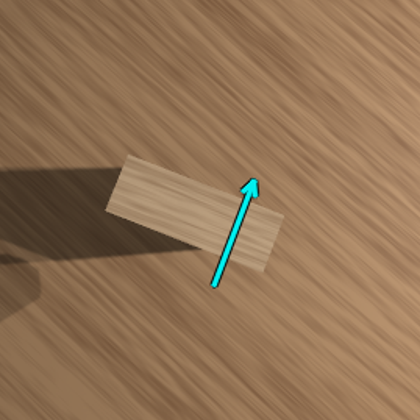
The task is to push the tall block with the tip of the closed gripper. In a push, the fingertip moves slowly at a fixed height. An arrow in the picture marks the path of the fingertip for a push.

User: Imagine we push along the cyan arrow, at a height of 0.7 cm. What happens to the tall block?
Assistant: It slides, and turns counterclockwise by about 50° (seen from above).
